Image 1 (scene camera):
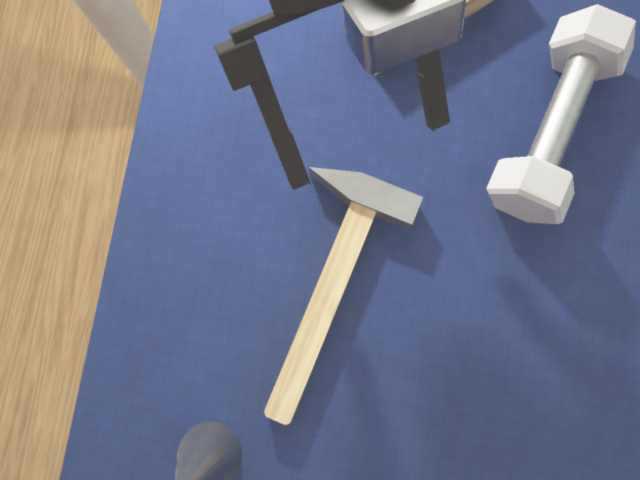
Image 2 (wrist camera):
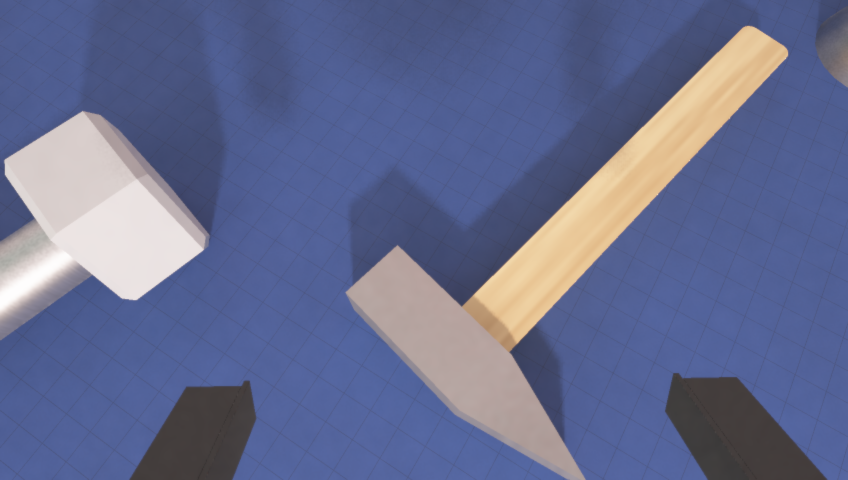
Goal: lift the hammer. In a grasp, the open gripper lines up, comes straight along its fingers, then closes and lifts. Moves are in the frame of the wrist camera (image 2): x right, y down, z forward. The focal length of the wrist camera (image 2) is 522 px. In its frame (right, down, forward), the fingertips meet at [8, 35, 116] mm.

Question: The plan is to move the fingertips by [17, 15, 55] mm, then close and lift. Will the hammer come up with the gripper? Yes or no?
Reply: Yes

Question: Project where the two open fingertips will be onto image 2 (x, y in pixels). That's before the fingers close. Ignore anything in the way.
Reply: [362, 393] and [642, 388]

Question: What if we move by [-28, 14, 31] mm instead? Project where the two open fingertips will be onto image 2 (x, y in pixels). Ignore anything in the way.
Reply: [188, 415] and [516, 409]

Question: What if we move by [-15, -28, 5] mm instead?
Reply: [196, 272] and [595, 265]

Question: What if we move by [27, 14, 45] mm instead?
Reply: [388, 401] and [686, 395]

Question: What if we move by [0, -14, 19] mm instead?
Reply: [277, 322] and [633, 316]

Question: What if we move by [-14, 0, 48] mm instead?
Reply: [257, 352] and [551, 347]
